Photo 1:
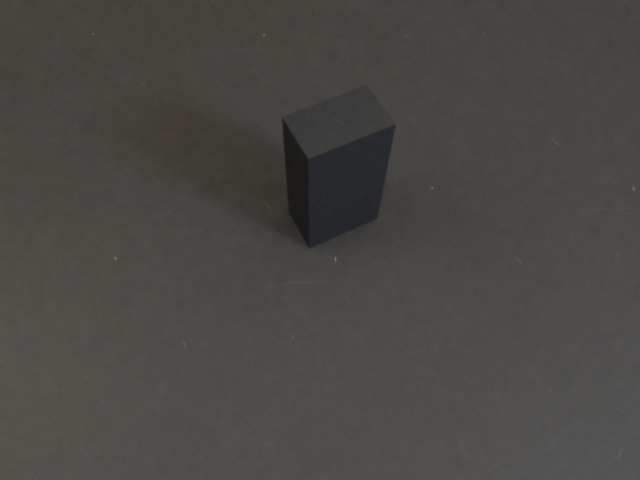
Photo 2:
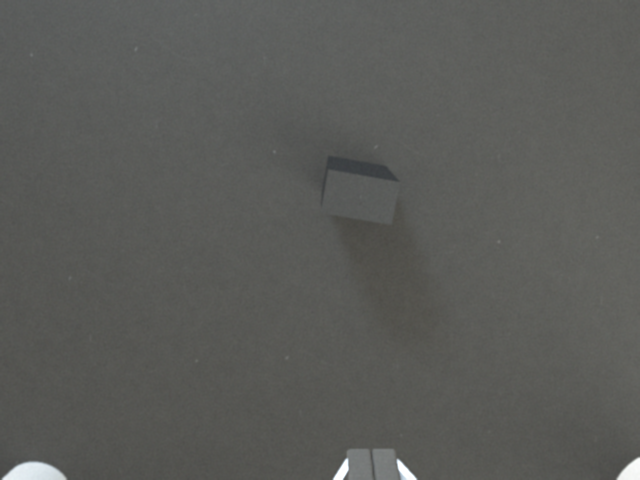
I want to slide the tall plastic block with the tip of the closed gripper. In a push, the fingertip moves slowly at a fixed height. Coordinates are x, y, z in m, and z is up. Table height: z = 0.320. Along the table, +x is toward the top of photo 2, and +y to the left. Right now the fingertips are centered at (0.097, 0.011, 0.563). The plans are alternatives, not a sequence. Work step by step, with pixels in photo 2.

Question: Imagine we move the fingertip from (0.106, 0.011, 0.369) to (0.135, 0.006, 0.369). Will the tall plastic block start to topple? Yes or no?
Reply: Center of mass: (356, 186)
Path: (347, 244) to (356, 198)
The push is 0.049 m up, and the edge of the base is 0.012 m past the center of mass.
Tipping takes table friction over about 0.2, and most tables have more.
Answer: Yes

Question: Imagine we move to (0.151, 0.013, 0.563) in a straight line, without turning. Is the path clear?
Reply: Path of the gripper's tip: (370, 470) to (370, 278)
Height above the table: 0.243 m to 0.243 m
Nothing is in the way.
Answer: Yes
